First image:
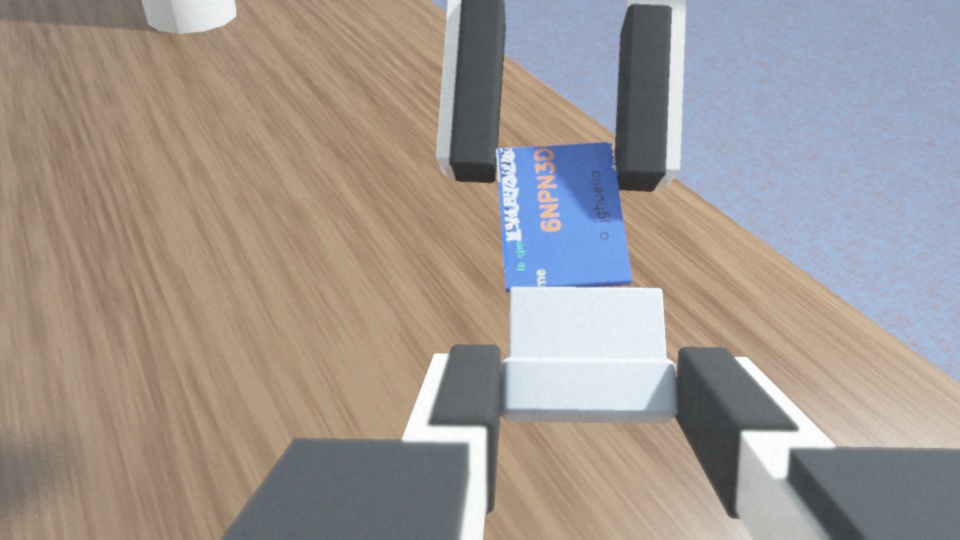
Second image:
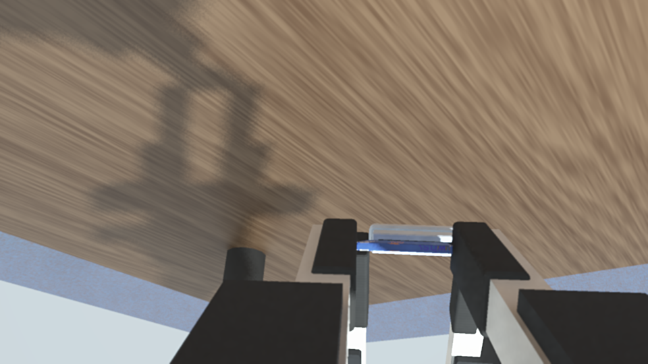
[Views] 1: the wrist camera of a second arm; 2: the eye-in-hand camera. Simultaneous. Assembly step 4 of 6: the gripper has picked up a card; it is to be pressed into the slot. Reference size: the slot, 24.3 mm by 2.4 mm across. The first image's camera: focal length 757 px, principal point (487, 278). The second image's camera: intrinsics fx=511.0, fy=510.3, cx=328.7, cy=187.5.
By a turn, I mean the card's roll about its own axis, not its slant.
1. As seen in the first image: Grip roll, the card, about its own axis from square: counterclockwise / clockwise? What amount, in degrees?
0.5 degrees counterclockwise
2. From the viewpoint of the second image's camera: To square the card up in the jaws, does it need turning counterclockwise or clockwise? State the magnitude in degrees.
0.5 degrees counterclockwise
